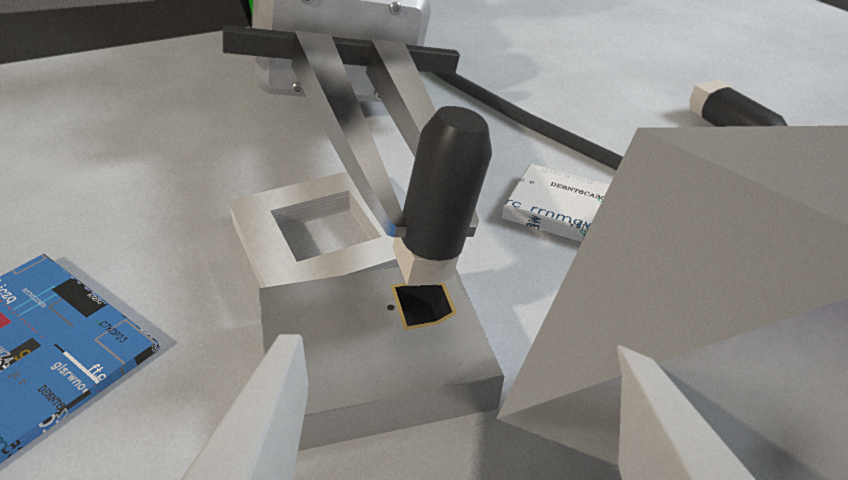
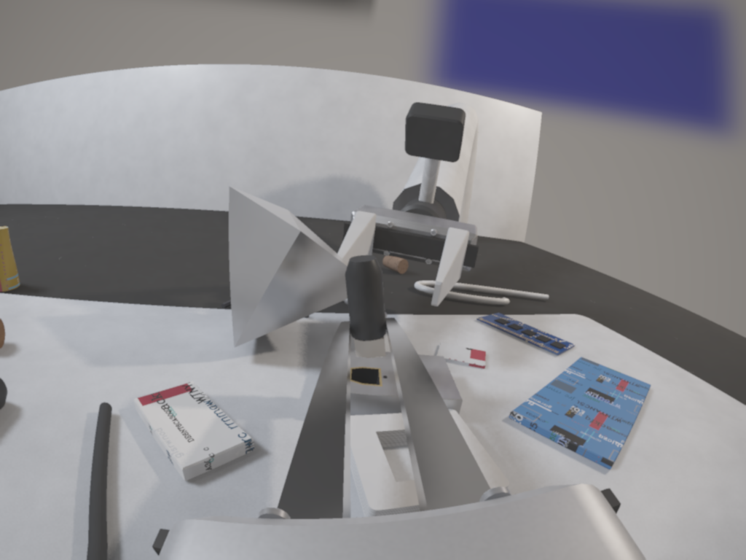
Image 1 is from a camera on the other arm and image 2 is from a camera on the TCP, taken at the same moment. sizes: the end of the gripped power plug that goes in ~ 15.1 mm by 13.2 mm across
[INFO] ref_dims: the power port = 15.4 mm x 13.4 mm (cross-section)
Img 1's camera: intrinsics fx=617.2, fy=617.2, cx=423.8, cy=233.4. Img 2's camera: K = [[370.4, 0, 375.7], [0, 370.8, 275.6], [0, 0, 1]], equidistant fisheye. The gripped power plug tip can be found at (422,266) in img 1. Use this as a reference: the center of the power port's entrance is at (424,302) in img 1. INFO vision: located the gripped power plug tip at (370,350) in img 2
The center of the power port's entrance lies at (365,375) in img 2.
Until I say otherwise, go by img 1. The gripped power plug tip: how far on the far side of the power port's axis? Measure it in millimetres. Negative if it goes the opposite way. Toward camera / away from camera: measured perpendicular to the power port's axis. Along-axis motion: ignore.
-0.1
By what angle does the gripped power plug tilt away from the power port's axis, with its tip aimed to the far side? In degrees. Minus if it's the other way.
-4
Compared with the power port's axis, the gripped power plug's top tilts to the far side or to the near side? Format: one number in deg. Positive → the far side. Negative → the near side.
4
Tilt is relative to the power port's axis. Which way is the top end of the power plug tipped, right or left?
It's tipped right.
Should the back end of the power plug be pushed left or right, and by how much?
Left, 10°
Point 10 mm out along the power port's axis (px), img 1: (425,276)
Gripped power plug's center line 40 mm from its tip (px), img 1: (459,131)
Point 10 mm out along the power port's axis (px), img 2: (367,357)
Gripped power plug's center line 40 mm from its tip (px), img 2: (363,265)
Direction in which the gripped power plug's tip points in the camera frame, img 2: [0.07, 0.96, 0.27]
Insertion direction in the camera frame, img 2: [-0.12, 0.96, 0.24]
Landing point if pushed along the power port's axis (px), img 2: (366,375)
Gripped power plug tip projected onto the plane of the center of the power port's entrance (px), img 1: (421,302)
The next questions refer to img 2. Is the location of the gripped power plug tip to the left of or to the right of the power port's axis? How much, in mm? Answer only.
Right, 0.8 mm
